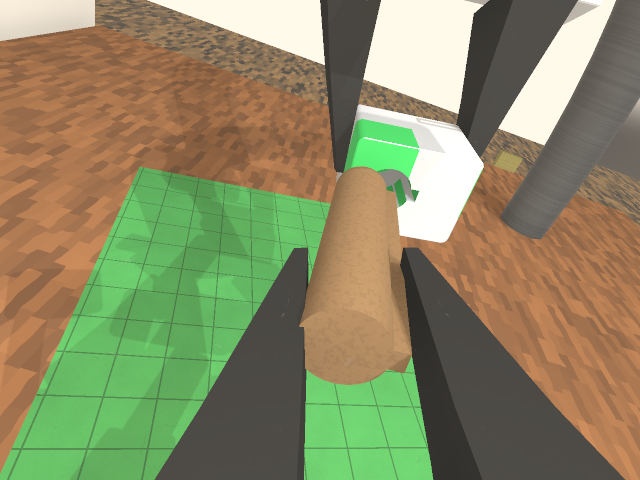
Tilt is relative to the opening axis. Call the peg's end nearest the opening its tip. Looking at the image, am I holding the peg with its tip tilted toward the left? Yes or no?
No
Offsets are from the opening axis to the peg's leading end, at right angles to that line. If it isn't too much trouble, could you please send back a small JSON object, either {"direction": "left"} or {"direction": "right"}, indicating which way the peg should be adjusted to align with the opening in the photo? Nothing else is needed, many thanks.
{"direction": "right"}
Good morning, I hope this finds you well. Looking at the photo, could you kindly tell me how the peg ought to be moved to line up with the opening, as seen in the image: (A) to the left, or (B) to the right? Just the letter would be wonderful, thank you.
B
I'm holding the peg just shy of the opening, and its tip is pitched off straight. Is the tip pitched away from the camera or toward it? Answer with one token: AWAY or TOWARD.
AWAY
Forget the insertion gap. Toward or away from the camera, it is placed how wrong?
Too much toward the camera
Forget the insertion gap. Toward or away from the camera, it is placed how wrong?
Too much toward the camera
